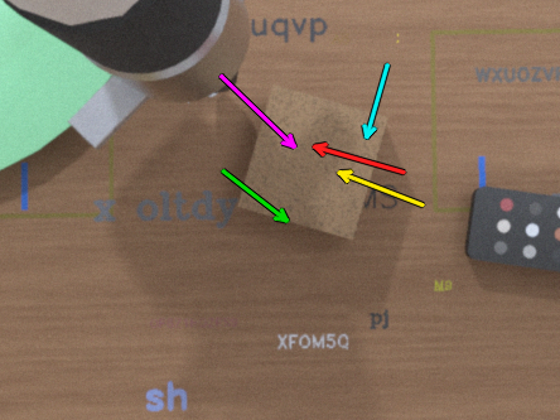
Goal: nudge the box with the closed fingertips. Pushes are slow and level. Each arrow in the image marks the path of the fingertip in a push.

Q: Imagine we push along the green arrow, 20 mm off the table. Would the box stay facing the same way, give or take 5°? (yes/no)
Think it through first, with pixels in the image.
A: The push goes from (223, 171) to (286, 220).
In the image, it goes mostly right.
The center of mass is at (315, 164).
The push's line passes below the center of mass.
Pushing right, below the center of mass, turns it counterclockwise.
Answer: no
